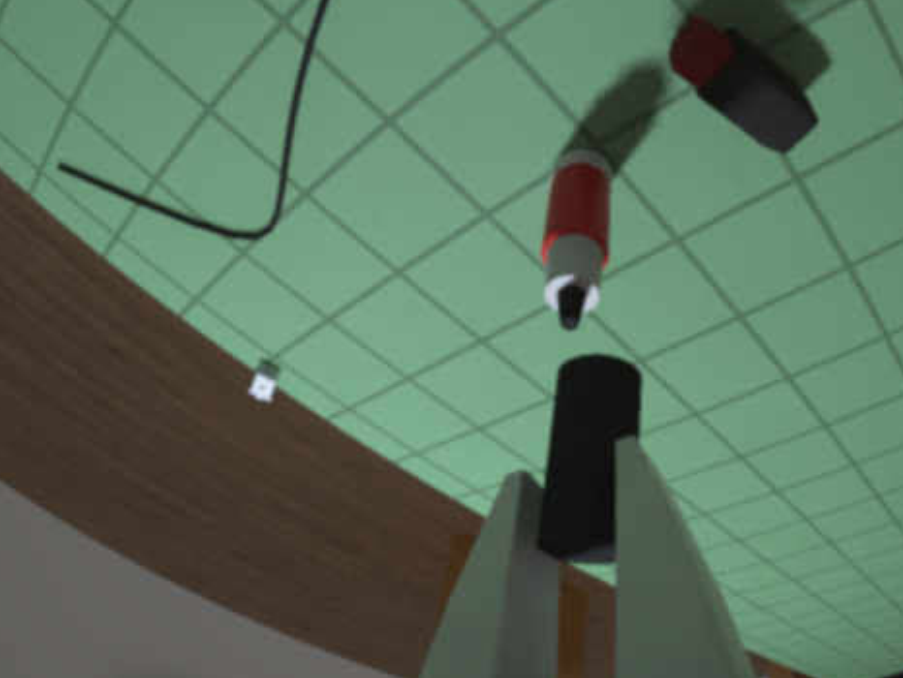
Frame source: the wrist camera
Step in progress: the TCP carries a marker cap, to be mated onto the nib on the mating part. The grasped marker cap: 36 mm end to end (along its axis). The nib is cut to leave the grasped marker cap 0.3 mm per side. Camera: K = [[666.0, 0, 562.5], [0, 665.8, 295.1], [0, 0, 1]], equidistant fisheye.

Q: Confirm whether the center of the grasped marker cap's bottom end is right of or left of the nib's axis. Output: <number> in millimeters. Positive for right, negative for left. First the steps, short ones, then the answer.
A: Leading end at [599, 375], nib at [569, 324]
Gap along the axis ≈ 14.9 mm
Pushed straight on, it lands at [602, 321]
Its miss has a component of 32.5 px right
Scale that way ≈ 4.63 px/mm
Offset = 32.5 / 4.63 = 7.0 mm
Final answer: 7.0
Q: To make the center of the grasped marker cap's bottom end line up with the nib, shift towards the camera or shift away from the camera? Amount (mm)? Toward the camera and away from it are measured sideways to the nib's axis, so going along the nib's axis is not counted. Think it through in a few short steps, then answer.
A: Leading end at [599, 375], nib at [569, 324]
Gap along the axis ≈ 14.9 mm
Pushed straight on, it lands at [602, 321]
Its miss has a component of 4.8 px towards the camera
Scale that way ≈ 3.15 px/mm
Offset = 4.8 / 3.15 = 1.5 mm
Final answer: Away, 1.5 mm
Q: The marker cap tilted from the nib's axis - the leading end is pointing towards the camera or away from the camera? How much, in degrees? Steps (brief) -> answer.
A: If it were straight, the marker cap would be seen about 52° from end-on
It's seen about 60° from end-on
Its rear end leans 60 - 52 = 8° away from the camera, so its leading end points towards the camera
Final answer: Towards, 8 deg
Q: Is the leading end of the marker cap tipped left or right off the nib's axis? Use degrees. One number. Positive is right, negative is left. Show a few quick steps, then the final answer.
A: Leading end at [599, 375]
30 mm back along its center line: [587, 518]
If it were straight, that would be at [593, 509]
The difference has a component of 5.1 px left
At about 5.68 px/mm, that's 5.1 / 5.68 = 0.9 mm
Its rear end leans asin(0.9 / 30) = 2° that way, so its leading end points right
Final answer: 2
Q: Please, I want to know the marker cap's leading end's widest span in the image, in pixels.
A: 85 px
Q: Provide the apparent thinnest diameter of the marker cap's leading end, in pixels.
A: 43 px
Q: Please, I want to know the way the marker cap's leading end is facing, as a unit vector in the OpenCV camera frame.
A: [0.10, -0.79, 0.60]
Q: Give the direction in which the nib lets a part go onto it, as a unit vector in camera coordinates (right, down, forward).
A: [0.07, -0.70, 0.71]
